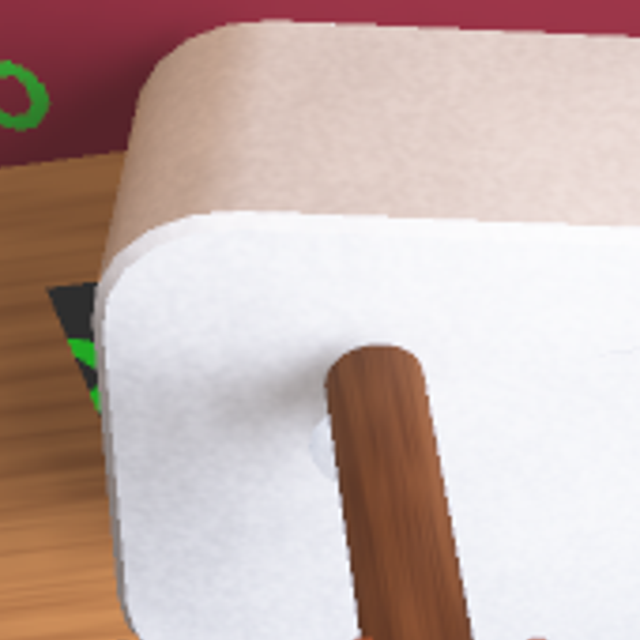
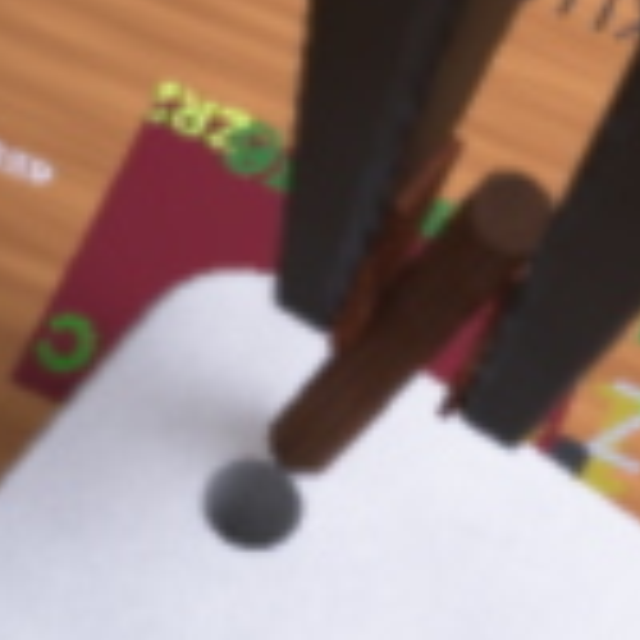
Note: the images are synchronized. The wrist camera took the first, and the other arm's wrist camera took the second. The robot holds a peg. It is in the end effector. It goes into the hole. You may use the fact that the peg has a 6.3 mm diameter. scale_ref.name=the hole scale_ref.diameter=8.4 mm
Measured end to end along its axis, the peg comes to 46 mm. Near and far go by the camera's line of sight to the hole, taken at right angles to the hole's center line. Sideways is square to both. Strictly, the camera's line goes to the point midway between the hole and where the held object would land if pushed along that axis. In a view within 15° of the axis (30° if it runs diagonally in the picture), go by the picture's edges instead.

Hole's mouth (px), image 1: [374, 449]
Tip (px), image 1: [374, 380]
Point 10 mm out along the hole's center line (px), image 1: [364, 568]
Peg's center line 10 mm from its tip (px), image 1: [393, 498]
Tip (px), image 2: [303, 441]
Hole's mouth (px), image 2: [252, 504]
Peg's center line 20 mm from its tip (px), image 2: [386, 351]
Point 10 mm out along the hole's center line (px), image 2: [271, 450]
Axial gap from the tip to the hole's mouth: 0.7 mm
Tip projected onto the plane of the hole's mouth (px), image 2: [302, 445]
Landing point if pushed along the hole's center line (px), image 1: [375, 372]
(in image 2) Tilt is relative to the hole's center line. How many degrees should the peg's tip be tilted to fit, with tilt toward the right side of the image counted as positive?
10°
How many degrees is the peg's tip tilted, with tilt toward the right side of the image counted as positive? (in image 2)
-10°
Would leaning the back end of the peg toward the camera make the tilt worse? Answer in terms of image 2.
Yes
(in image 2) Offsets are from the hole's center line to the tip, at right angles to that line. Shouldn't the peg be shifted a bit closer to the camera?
Yes
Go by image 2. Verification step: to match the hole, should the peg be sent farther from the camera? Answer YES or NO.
NO
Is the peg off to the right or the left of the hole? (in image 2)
It's off to the right.
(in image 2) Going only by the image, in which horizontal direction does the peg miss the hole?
Rightward
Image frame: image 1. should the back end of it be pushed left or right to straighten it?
left
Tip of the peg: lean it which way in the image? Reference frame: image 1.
Right
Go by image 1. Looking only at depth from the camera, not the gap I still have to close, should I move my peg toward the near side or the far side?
Toward the far side.
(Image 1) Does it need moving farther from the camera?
Yes.
